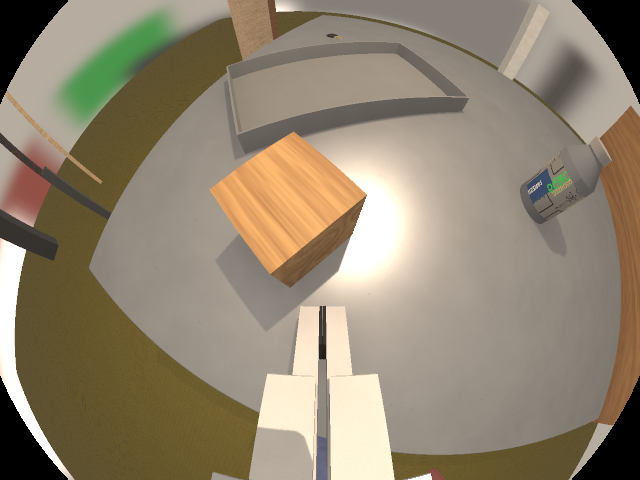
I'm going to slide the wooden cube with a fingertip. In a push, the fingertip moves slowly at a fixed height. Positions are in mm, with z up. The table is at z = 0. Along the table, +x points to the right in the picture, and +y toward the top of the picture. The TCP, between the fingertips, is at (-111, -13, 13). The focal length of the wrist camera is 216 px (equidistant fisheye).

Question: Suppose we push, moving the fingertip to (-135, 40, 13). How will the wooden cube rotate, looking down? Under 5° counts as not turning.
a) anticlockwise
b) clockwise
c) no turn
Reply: b

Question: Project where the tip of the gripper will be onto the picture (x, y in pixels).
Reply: (289, 240)

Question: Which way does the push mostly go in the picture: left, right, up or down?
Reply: up

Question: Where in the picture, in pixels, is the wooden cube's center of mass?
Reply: (290, 214)

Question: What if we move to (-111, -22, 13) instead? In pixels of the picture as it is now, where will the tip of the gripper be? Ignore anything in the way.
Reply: (322, 327)
